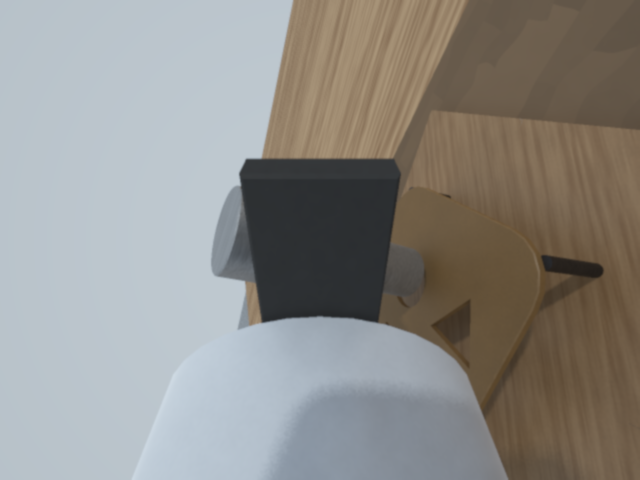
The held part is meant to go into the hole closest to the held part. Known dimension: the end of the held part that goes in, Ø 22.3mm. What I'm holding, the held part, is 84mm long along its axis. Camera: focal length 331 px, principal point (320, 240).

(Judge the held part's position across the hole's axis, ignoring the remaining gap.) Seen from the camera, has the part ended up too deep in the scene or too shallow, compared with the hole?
Too shallow
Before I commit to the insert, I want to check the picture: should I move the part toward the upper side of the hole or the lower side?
Move it toward the lower side in the picture.
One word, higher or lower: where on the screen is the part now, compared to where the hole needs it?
higher
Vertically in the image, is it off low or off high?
High
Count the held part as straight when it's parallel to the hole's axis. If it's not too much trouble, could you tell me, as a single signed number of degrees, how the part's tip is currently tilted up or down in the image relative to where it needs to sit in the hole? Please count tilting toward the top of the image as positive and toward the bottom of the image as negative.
-5°
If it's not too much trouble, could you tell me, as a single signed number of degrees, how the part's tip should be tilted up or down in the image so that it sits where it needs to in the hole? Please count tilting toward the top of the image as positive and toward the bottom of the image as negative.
+5°
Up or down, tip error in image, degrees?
Down 5°
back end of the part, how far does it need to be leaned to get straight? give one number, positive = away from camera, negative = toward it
+8°
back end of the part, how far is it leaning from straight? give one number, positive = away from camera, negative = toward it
-8°
